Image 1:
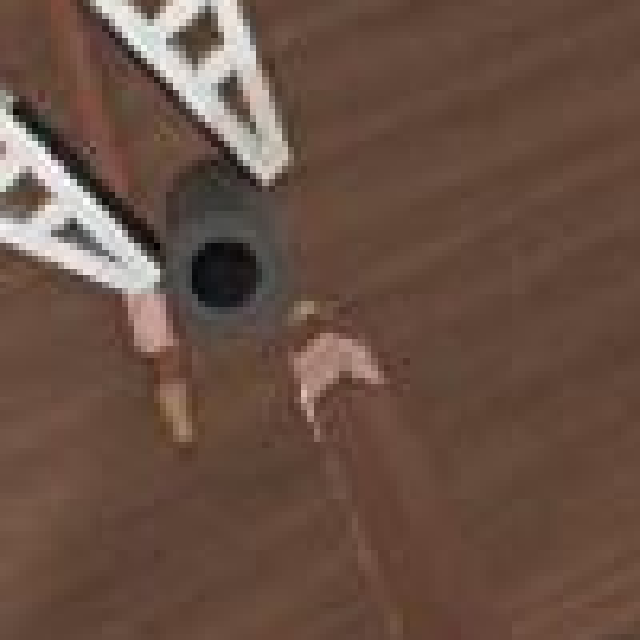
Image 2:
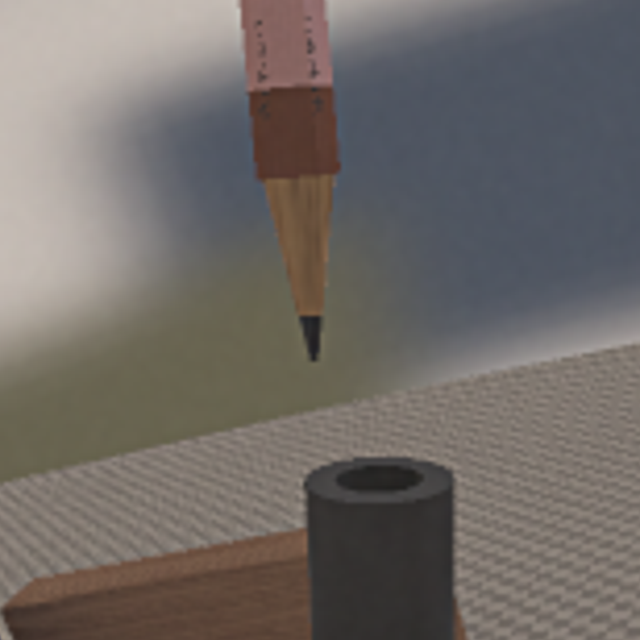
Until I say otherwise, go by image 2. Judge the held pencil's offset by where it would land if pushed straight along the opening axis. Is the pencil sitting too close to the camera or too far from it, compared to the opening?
Too far
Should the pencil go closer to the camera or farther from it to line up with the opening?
Closer
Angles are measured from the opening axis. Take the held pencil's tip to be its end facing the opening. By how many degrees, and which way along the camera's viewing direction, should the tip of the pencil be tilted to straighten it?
3° away from the camera
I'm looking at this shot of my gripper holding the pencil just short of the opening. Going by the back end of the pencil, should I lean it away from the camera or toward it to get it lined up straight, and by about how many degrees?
Toward the camera, 3°
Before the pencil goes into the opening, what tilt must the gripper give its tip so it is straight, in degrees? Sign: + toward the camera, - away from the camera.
-3°
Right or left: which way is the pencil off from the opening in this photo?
It's off to the left.
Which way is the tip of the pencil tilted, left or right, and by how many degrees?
Right, 2 degrees
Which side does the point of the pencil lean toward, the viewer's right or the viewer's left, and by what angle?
The viewer's right, 2°
